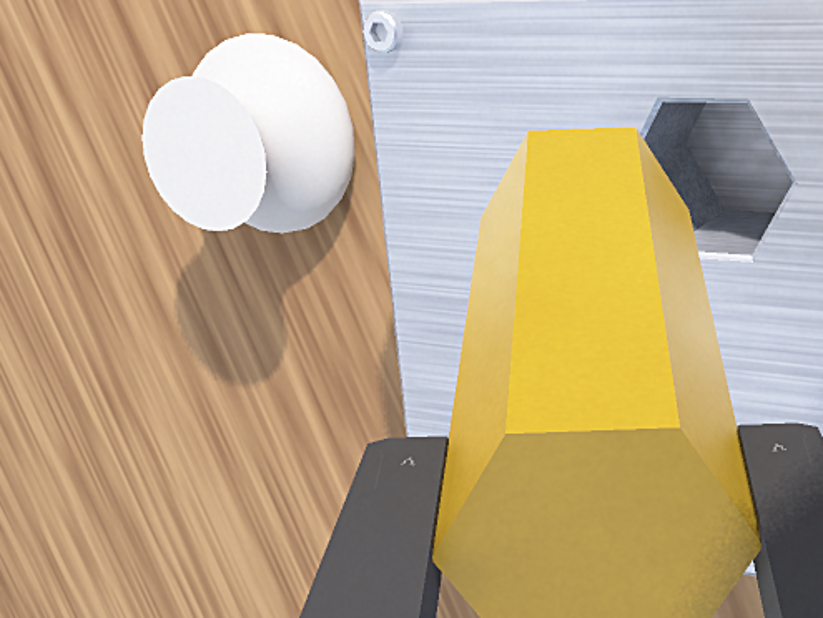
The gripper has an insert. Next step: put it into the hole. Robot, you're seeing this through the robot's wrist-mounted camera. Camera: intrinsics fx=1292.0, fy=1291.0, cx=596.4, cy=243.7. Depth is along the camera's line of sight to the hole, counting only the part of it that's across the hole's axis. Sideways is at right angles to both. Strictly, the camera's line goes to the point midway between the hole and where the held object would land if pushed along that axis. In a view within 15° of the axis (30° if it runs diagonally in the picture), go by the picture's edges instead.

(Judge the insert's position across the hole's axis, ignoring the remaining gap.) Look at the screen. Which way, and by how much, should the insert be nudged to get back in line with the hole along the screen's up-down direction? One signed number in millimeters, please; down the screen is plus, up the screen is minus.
+4.2 mm
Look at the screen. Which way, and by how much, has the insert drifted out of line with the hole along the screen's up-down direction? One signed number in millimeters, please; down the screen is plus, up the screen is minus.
-4.2 mm
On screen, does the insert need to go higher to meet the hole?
No
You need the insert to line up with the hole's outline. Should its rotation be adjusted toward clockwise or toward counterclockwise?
It should be adjusted toward counterclockwise.
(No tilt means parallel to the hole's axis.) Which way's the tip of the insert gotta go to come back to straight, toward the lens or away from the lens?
Toward
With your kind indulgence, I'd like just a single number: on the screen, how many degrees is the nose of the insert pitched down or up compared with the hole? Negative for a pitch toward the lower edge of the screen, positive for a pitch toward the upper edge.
+21°
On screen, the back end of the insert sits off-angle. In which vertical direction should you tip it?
Up
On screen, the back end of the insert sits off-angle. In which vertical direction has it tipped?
Down
